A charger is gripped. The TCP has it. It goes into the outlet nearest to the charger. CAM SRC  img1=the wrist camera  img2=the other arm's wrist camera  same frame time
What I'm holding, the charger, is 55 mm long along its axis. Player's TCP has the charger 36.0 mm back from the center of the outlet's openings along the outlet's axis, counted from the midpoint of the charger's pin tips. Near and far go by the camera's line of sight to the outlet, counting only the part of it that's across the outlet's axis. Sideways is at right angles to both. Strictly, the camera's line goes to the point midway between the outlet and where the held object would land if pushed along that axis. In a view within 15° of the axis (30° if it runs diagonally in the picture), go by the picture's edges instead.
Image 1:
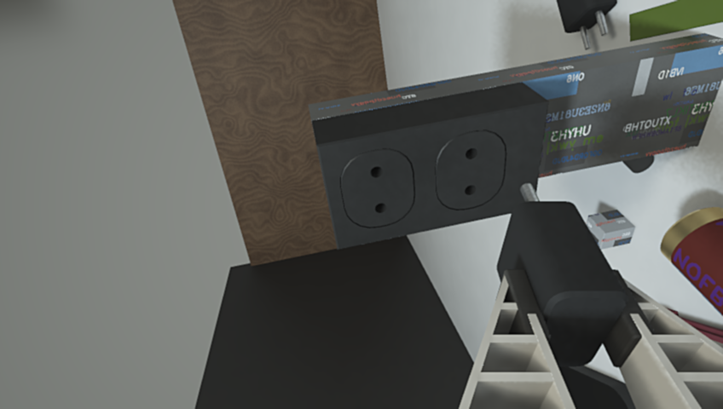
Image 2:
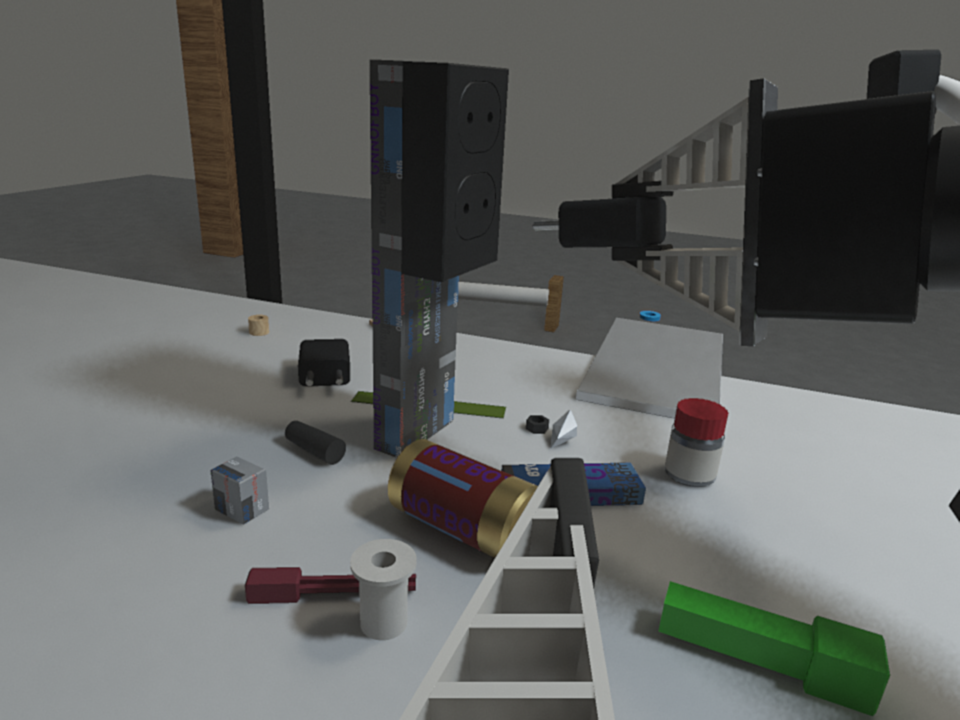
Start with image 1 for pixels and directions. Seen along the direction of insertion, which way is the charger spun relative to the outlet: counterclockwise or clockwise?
It's spun clockwise.
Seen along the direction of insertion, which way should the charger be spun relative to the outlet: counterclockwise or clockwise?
It should be spun counterclockwise.
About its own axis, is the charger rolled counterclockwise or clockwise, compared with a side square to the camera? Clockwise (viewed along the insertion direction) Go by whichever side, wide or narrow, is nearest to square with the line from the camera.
Clockwise
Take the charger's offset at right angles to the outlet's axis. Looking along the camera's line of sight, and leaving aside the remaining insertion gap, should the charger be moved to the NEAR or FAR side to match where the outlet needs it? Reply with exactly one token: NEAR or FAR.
FAR
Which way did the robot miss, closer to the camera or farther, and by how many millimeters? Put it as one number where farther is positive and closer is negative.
-1.2 mm
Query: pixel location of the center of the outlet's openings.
[470, 172]
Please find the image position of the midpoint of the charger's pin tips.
[520, 207]
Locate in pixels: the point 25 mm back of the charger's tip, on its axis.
[540, 256]
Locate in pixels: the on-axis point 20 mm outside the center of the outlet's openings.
[489, 196]
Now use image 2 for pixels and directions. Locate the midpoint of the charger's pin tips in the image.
[544, 225]
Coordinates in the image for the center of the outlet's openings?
[476, 206]
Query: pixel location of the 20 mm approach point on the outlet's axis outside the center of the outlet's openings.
[511, 211]
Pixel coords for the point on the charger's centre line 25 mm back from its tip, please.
[591, 223]
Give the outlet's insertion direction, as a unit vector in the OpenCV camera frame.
[-0.86, -0.23, 0.45]
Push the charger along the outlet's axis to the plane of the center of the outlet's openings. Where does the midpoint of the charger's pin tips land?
[480, 215]
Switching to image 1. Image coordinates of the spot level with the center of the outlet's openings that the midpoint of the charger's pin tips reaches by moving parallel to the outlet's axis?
[482, 161]
